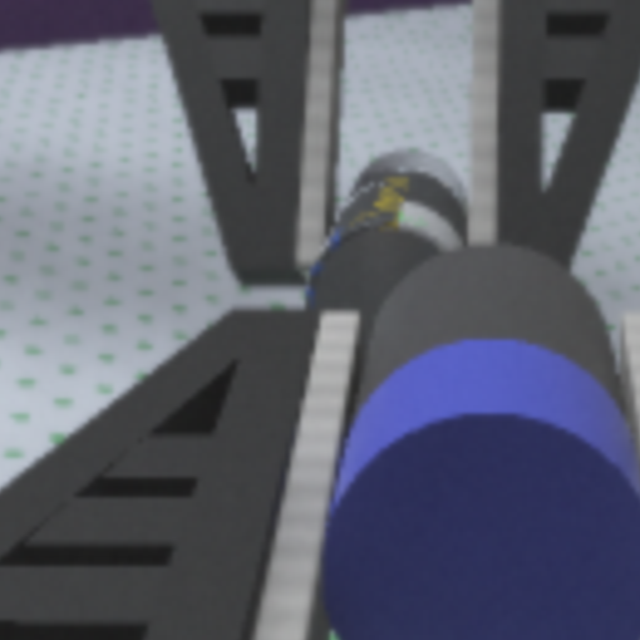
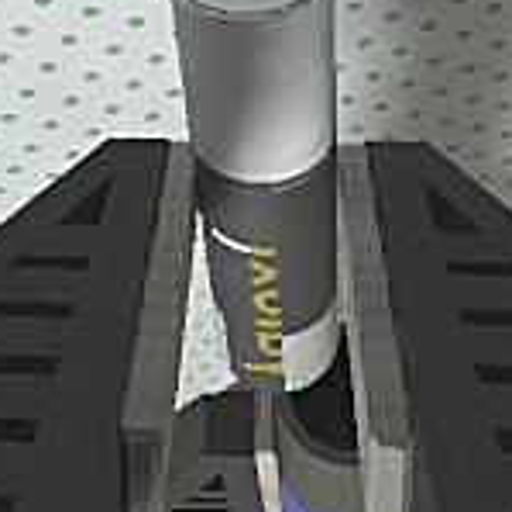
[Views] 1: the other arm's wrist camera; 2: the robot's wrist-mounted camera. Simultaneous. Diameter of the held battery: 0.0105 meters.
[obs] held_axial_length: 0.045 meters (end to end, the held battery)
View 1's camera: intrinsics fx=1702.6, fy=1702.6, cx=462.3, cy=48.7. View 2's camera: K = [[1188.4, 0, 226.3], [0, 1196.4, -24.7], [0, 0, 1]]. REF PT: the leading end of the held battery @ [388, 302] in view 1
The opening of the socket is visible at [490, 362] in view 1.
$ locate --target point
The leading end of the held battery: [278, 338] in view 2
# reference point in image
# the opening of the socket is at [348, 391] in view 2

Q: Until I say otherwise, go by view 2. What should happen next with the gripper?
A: Tilt the held battery's rear end 5 deg toward the viewer, pivoting on its leading end. Move the held battery 6.4 mm to the right. Then guide it straight in.
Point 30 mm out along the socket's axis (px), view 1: [491, 231]
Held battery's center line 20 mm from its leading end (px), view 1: [399, 251]
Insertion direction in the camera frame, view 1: [-0.02, 0.14, -0.99]
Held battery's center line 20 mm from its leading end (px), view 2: [267, 196]
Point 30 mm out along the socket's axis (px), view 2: [359, 227]
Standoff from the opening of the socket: 11.4 mm
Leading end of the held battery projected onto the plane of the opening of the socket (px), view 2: [280, 391]
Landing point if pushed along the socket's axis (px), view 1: [376, 360]
